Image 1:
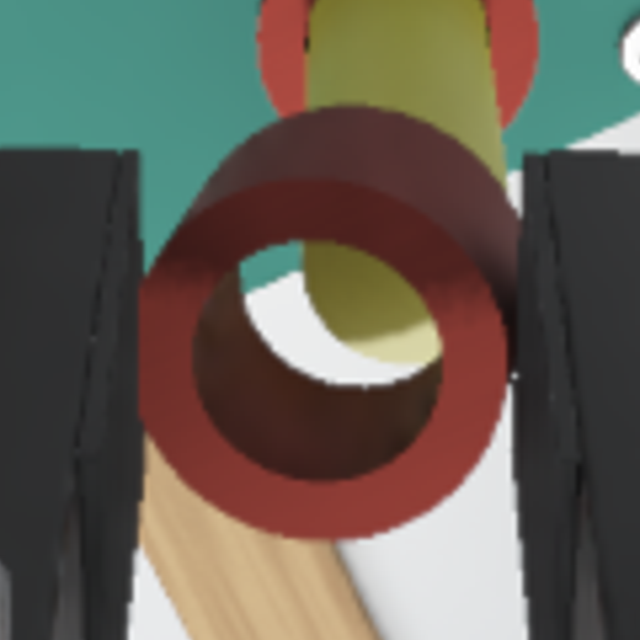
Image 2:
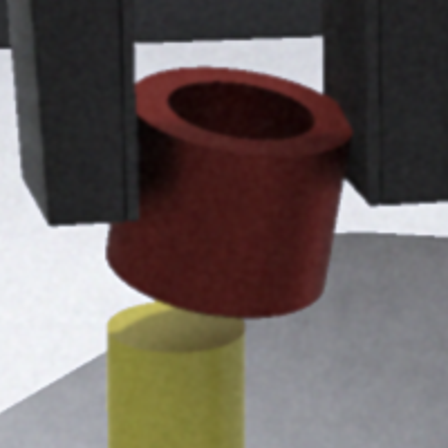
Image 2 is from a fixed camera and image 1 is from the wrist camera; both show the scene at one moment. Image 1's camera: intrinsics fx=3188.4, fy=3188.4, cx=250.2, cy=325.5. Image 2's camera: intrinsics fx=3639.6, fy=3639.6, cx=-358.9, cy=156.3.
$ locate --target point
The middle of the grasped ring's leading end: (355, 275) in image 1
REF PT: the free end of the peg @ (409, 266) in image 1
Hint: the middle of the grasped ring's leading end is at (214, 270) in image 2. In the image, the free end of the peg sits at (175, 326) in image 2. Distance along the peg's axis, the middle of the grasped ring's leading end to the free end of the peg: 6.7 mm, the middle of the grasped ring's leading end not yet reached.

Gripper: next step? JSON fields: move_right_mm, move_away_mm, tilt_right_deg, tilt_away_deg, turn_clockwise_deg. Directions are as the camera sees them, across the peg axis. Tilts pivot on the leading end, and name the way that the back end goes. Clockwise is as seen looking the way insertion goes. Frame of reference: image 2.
{"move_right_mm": -3.9, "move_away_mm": 1.3, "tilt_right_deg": -8, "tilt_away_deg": 3, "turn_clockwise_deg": 0}
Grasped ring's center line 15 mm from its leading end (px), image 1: (322, 348)
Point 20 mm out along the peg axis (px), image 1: (416, 389)
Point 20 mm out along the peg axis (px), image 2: (175, 143)
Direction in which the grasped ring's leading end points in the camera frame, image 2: [-0.09, 0.91, 0.40]
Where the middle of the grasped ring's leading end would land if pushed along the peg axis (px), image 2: (214, 331)
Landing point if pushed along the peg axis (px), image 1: (355, 237)

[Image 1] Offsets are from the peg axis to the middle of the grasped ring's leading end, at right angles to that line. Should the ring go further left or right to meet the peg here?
right

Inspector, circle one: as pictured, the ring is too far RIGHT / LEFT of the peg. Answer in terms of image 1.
Left
